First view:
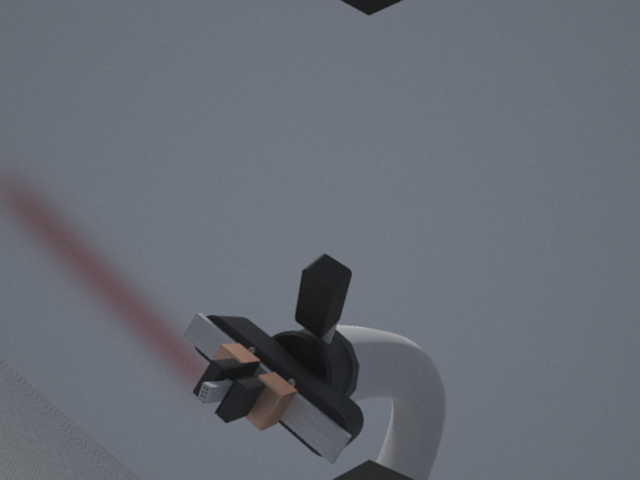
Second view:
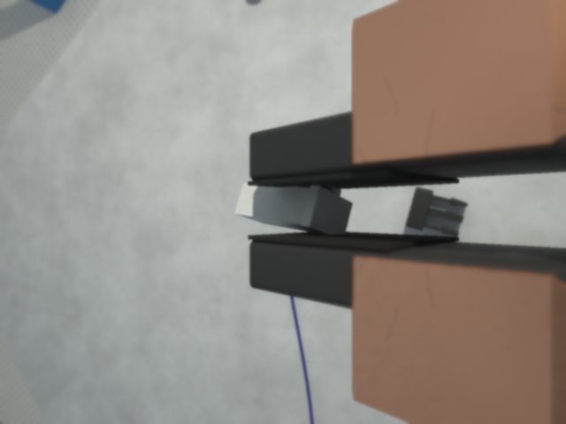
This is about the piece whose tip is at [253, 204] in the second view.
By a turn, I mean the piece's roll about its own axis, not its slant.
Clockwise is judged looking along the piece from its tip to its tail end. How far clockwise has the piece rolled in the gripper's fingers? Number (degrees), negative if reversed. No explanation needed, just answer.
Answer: -16
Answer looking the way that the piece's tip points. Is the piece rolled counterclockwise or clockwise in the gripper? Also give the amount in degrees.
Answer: Clockwise, 16°
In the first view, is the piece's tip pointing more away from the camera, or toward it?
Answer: Toward
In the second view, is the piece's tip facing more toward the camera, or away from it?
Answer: Away
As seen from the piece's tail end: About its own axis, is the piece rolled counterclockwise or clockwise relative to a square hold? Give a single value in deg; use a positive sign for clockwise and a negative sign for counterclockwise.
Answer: 16
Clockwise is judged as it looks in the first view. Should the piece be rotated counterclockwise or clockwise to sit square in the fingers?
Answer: Clockwise
